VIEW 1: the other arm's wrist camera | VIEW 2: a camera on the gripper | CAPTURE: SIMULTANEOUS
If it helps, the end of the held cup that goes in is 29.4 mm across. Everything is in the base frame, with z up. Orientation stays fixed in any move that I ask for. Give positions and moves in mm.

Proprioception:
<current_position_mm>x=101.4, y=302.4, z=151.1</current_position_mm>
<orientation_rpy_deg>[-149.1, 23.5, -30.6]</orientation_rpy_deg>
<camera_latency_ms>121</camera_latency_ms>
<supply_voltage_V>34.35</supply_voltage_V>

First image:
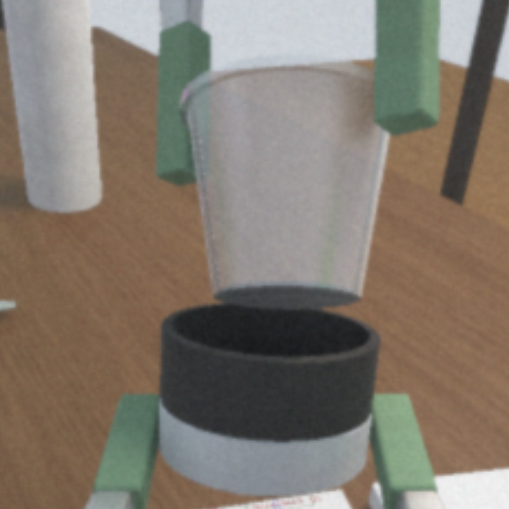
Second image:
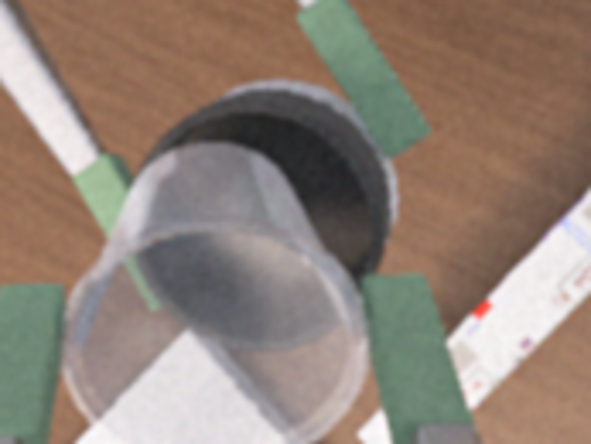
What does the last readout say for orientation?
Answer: [-149.1, 23.5, -30.6]

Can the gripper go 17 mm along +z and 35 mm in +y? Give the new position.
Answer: x=101.4, y=337.4, z=168.1
